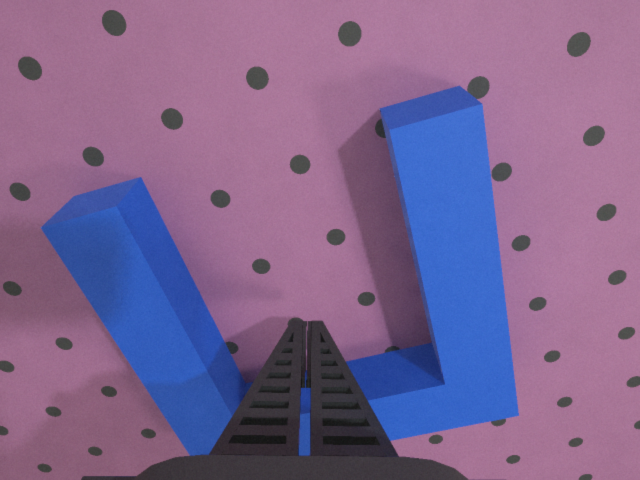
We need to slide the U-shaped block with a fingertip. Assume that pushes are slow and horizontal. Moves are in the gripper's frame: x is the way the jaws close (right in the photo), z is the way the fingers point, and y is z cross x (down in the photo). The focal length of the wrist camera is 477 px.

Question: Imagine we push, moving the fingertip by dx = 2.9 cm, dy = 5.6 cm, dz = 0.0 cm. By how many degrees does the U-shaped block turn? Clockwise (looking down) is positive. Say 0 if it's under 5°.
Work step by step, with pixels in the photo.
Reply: The push goes from [307, 325] to [376, 436].
In the photo, it goes mostly down.
The center of mass is at [320, 337]. Projected to the push's height, it's at [320, 345].
The push's line passes through the center of mass.
Pushing down, through the center of mass, slides it with almost no turn.
Answer: 0

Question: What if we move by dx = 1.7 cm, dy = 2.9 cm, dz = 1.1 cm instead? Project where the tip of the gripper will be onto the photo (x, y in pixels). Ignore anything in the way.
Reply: [348, 365]
